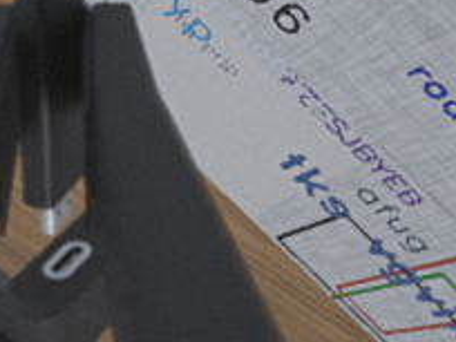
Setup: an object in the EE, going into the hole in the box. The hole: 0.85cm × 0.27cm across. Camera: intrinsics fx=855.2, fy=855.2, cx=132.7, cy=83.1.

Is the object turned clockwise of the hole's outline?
No.
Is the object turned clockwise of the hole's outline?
No.
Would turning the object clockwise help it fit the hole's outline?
Yes.
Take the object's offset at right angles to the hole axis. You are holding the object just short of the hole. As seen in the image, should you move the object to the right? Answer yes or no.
Yes
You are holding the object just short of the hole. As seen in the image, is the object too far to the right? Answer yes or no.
No
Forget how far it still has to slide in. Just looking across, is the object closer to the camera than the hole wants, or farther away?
closer
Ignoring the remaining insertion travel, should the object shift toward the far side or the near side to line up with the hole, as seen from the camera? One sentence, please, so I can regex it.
It should shift toward the far side.
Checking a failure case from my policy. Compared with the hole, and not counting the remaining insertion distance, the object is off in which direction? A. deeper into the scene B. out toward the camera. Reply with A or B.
B
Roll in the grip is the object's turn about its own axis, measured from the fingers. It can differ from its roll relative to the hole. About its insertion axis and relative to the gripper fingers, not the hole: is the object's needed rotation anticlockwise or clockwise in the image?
anticlockwise
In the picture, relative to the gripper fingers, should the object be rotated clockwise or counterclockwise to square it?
It should be rotated counterclockwise.
